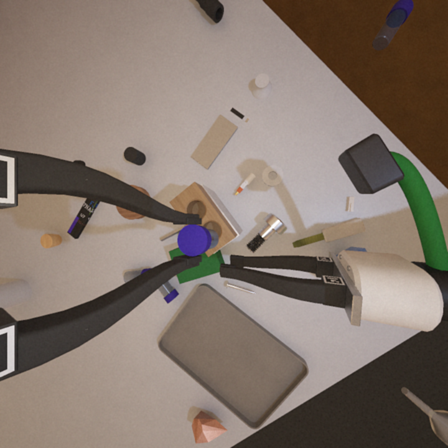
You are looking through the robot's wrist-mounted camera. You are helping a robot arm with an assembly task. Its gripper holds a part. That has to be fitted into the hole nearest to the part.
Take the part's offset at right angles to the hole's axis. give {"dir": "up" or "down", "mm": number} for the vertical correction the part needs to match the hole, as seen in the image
{"dir": "up", "mm": 6.2}
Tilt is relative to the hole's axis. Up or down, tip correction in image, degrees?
Up 6.1°
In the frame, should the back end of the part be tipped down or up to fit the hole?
down
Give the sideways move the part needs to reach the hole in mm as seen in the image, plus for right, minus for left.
-4.0 mm
